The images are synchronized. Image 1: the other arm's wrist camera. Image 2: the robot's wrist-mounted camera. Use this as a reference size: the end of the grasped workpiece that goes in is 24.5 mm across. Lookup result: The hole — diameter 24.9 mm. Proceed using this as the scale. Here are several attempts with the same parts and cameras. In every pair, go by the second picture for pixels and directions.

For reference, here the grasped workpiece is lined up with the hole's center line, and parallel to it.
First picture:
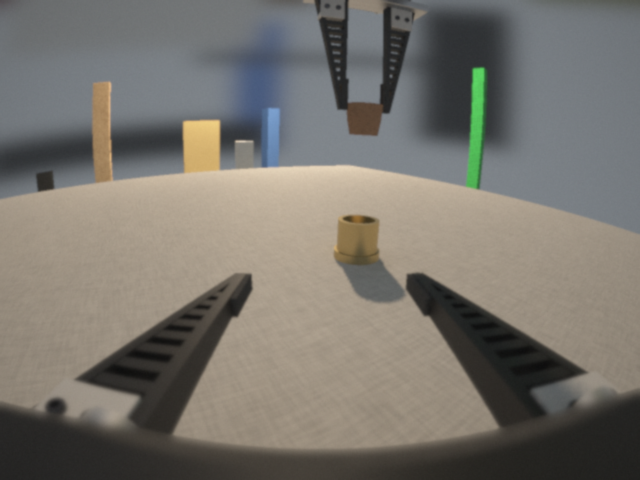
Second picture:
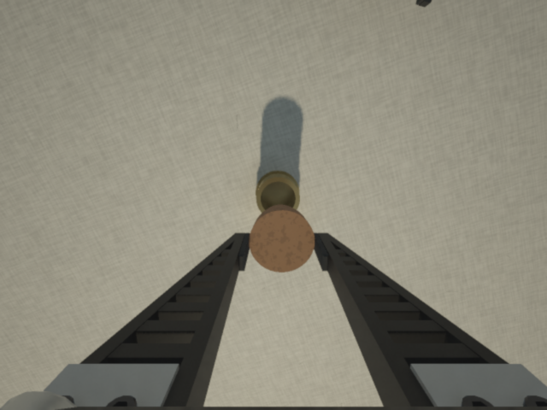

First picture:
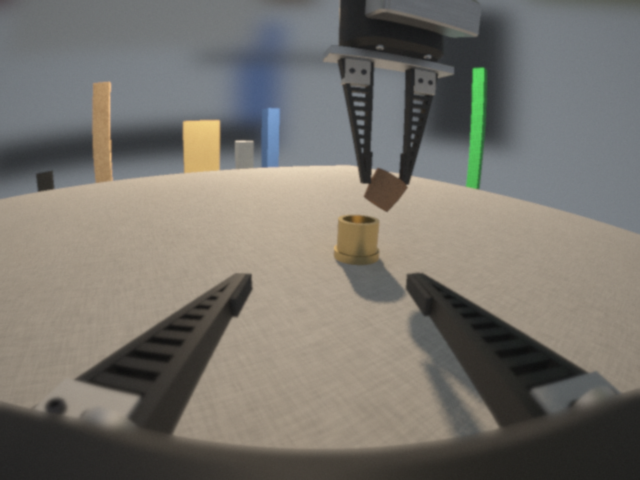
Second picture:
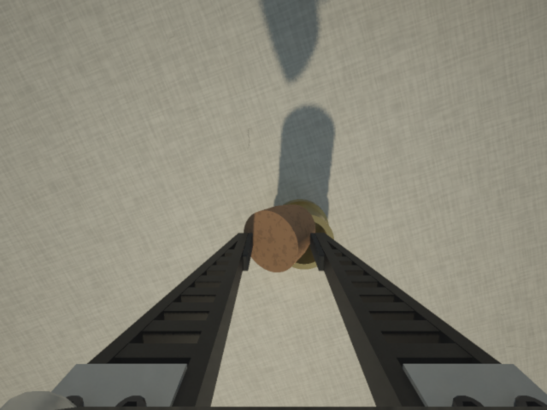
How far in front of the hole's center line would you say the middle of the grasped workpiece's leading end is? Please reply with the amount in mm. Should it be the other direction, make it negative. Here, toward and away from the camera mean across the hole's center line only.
15.4
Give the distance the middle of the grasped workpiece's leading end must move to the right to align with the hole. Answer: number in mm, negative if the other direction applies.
2.0
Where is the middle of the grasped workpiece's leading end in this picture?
(295, 225)
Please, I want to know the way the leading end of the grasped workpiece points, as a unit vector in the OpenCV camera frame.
[0.54, -0.23, 0.81]

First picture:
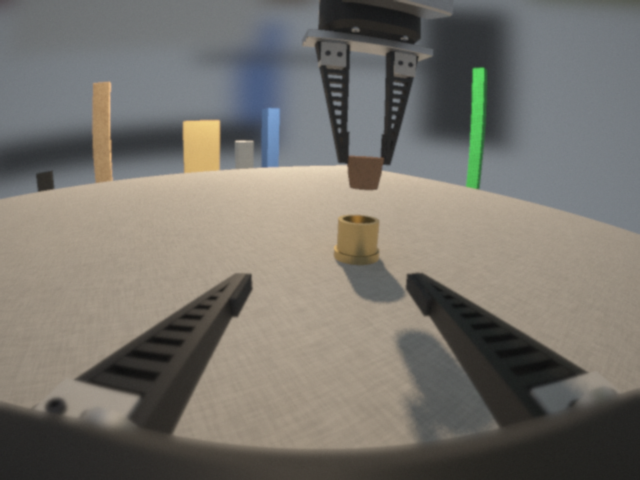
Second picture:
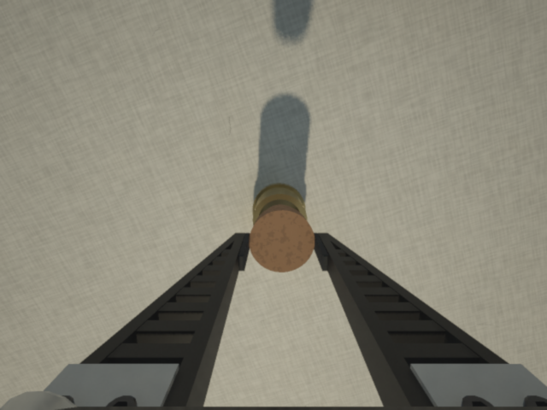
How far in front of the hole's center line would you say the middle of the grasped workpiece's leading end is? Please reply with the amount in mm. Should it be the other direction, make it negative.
4.9
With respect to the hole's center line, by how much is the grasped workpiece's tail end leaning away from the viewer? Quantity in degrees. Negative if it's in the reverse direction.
0
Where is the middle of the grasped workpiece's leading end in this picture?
(280, 225)
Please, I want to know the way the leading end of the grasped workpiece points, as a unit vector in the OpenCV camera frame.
[0.00, -0.22, 0.97]
